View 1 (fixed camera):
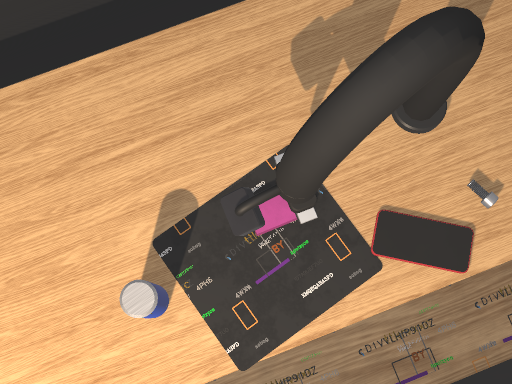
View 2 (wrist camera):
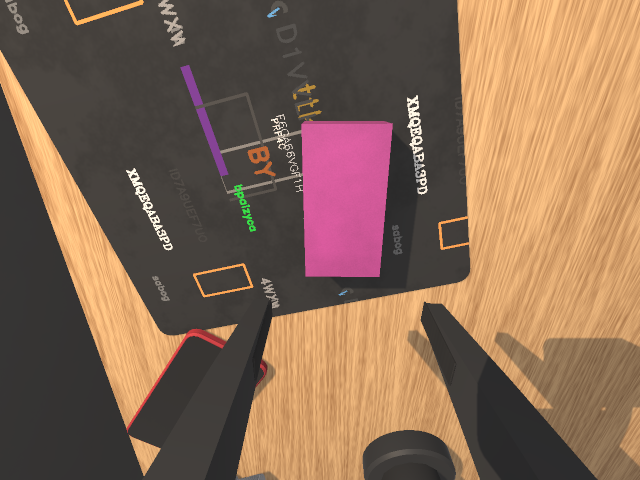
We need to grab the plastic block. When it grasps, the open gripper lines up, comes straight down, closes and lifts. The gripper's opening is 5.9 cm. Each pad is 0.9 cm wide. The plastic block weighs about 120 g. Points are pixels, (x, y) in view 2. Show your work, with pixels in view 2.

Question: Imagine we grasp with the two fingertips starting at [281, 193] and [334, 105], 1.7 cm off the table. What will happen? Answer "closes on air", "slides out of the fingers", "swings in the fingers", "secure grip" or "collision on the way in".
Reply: Way in: clear.
The fingers overlap it by 1.3 cm from their tips.
They meet a corner or a slope.
That's too steep for friction to hold.
Answer: slides out of the fingers
